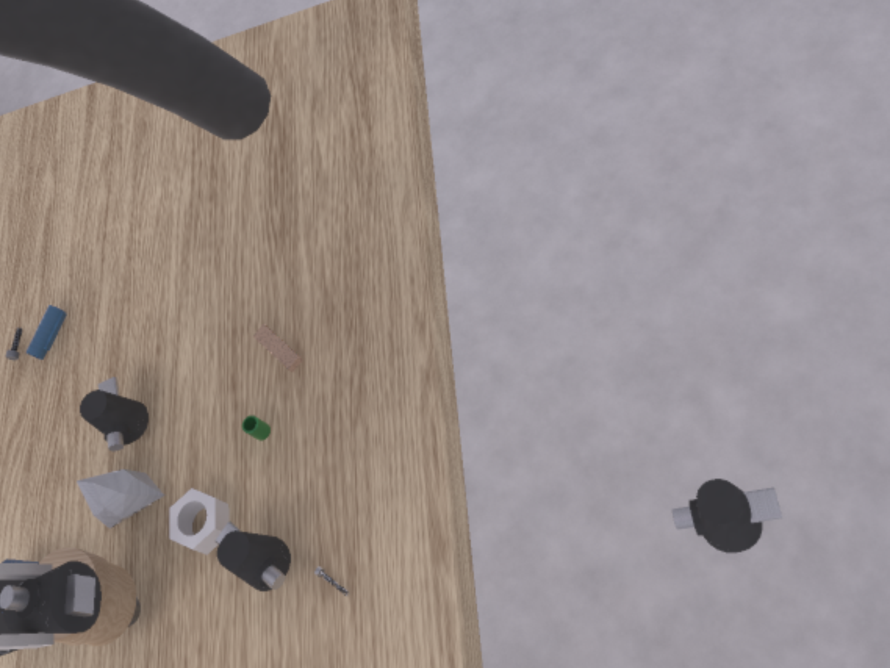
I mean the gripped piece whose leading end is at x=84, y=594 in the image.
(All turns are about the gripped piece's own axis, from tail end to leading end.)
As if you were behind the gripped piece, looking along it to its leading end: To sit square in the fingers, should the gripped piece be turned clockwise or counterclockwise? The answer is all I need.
Clockwise
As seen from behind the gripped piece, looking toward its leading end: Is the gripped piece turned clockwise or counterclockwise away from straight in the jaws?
Counterclockwise
